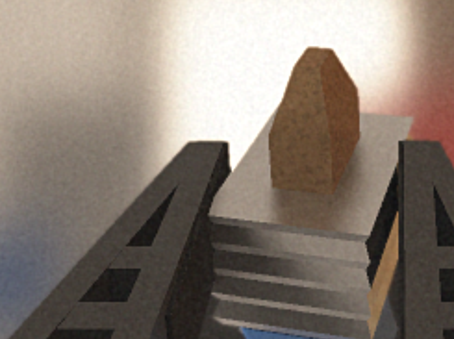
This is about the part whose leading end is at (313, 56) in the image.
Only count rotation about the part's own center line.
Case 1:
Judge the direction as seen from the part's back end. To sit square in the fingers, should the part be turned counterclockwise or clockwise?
clockwise
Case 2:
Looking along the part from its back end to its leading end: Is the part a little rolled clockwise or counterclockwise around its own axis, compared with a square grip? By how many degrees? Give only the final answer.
counterclockwise, 12 degrees
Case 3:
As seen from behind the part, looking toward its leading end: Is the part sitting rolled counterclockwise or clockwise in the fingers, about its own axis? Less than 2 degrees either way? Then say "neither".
counterclockwise
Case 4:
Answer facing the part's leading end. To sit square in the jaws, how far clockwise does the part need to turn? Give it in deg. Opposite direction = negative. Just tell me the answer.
-12
